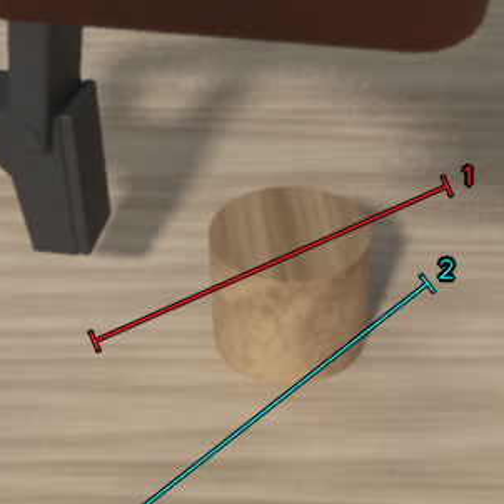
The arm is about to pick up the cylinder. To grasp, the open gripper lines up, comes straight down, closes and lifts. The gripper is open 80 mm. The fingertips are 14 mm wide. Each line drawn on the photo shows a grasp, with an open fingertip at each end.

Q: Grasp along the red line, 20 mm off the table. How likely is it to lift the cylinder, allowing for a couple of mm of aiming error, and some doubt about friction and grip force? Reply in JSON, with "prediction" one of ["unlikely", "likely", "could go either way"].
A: {"prediction": "likely"}
